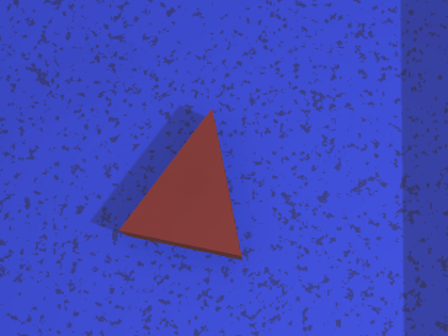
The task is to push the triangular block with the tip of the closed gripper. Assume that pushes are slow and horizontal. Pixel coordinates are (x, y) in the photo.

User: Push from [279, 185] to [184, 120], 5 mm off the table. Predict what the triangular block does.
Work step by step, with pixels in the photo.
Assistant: In the photo, it goes mostly left.
The center of mass is at [193, 200].
The push's line passes above the center of mass.
Pushing left, above the center of mass, turns it counterclockwise.
Answer: It slides, and turns counterclockwise by about 35° (seen from above).
